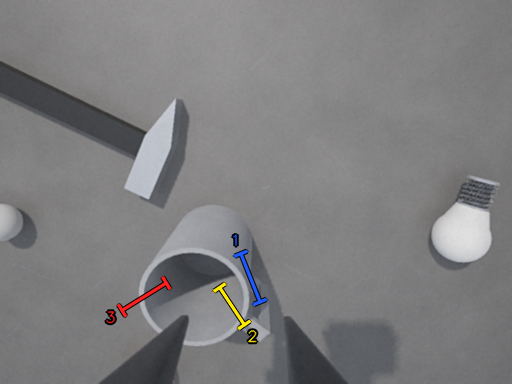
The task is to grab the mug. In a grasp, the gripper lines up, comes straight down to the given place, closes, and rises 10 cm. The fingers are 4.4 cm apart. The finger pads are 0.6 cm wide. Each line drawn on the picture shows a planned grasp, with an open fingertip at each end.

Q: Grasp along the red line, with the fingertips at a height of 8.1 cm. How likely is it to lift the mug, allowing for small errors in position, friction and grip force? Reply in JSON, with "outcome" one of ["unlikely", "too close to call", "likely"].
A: {"outcome": "likely"}
